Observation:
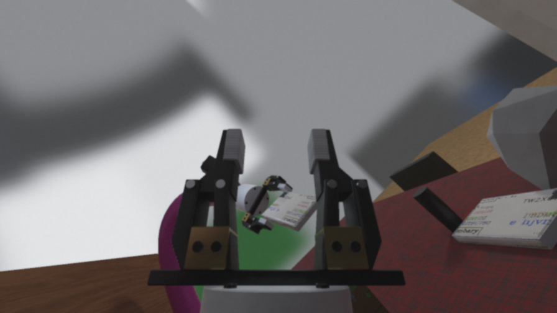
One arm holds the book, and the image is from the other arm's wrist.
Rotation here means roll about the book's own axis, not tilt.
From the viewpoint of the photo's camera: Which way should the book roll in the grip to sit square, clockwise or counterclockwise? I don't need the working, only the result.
Counterclockwise
